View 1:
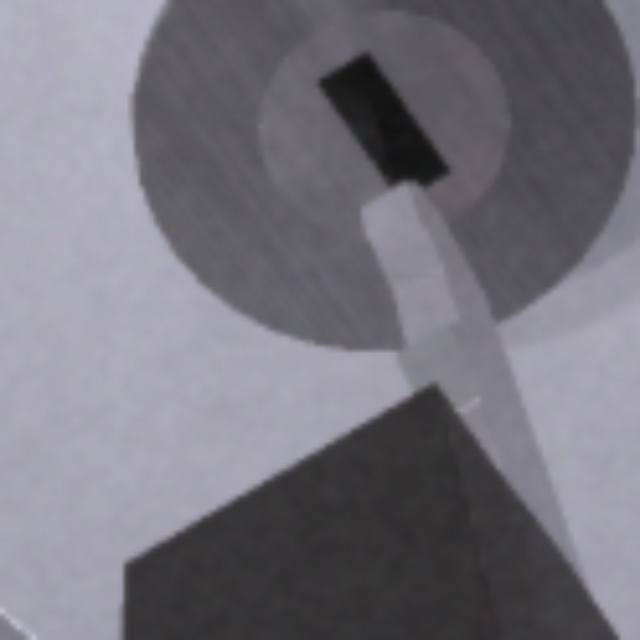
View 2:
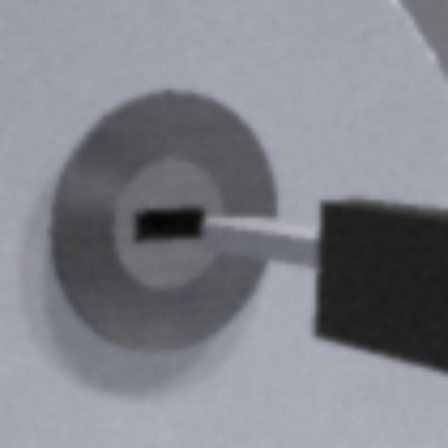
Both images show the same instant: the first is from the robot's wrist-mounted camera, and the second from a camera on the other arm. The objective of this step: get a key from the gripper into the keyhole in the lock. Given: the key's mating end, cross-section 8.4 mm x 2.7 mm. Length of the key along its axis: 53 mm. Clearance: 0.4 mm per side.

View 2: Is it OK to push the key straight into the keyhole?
Yes. It's lined up and straight, so slide it straight in.

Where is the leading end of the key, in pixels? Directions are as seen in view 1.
(408, 215)

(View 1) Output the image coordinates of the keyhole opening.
(384, 127)

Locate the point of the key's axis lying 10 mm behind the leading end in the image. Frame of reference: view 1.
(441, 323)

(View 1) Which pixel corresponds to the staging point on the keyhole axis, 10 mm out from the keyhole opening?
(412, 215)

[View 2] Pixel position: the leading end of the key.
(219, 230)

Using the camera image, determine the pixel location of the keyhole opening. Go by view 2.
(169, 224)

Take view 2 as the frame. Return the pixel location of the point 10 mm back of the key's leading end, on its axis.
(276, 239)

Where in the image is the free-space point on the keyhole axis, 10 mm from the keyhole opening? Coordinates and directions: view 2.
(220, 232)

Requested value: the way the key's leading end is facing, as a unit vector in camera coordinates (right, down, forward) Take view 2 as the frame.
[-0.39, -0.24, 0.89]

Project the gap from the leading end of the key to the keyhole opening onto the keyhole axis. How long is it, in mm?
10 mm

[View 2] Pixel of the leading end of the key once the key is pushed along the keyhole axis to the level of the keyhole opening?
(169, 222)

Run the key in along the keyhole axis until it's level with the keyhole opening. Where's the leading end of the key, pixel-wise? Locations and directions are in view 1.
(381, 128)
